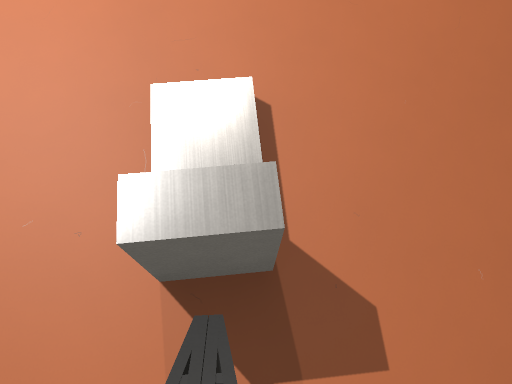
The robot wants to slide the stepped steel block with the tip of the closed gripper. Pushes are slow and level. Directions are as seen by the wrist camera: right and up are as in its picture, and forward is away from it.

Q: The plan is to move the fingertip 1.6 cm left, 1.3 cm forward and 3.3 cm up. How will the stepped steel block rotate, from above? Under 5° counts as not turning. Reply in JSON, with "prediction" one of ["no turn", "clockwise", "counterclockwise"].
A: {"prediction": "clockwise"}

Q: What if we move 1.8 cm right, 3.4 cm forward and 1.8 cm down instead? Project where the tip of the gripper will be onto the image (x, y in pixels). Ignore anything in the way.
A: (270, 348)

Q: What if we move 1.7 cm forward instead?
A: (215, 311)

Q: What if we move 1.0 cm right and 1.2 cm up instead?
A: (246, 287)

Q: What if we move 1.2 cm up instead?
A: (209, 284)

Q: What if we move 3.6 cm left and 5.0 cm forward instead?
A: (133, 287)
